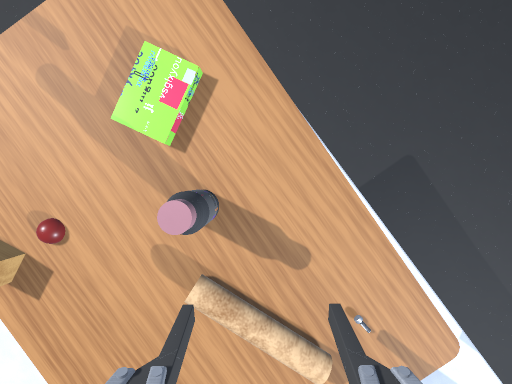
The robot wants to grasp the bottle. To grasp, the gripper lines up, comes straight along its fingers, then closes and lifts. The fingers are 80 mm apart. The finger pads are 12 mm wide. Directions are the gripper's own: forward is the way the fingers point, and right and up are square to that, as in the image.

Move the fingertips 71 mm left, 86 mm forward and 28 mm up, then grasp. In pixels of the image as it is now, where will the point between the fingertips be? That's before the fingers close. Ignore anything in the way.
(178, 215)

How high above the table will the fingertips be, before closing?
90 mm

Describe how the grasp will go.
It's held firmly, and lifts cleanly.

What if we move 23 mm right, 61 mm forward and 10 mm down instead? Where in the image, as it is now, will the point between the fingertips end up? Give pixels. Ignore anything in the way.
(288, 269)

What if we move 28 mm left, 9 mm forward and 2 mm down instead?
(216, 304)

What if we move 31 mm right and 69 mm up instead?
(320, 202)

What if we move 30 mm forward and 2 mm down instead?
(260, 284)

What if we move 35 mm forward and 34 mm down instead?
(261, 317)

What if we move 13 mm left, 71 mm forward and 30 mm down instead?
(246, 283)

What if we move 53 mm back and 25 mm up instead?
(261, 356)

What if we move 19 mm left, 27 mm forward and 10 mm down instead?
(234, 297)
